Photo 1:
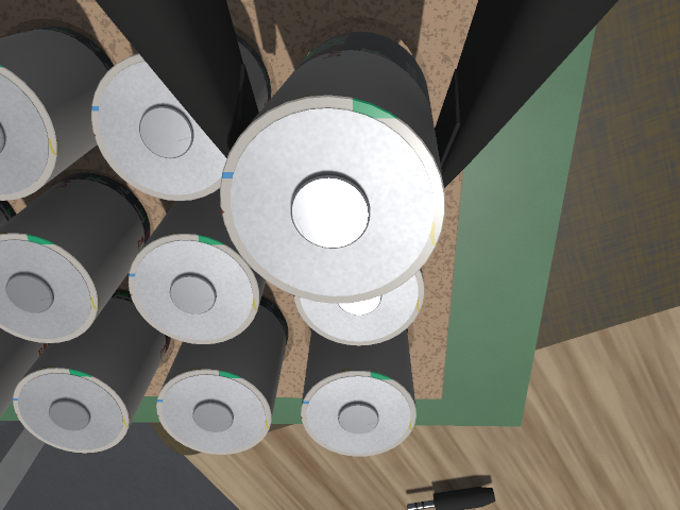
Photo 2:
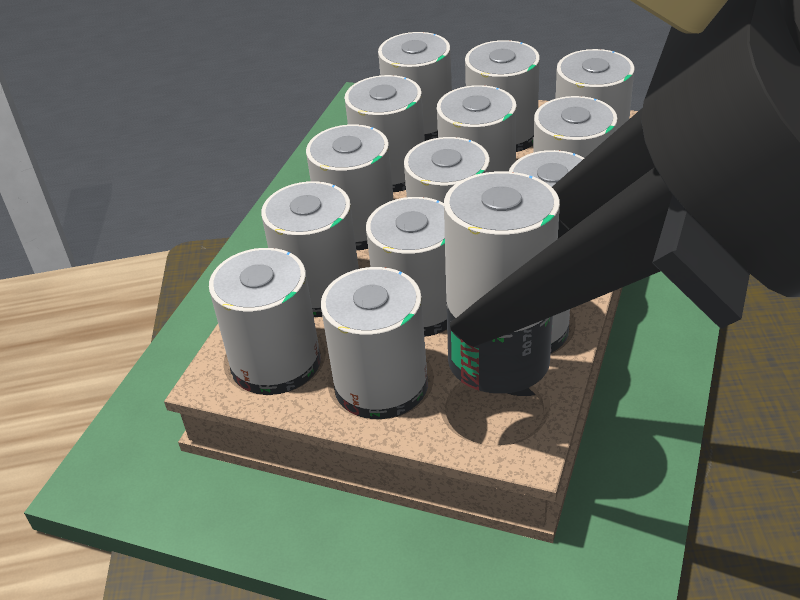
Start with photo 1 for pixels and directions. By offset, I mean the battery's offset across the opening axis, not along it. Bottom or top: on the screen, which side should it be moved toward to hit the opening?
bottom
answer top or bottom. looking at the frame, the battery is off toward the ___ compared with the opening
top
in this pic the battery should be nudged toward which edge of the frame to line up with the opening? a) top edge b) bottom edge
b
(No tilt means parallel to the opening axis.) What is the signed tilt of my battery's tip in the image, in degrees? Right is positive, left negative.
4°
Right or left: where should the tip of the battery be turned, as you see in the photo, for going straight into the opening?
left
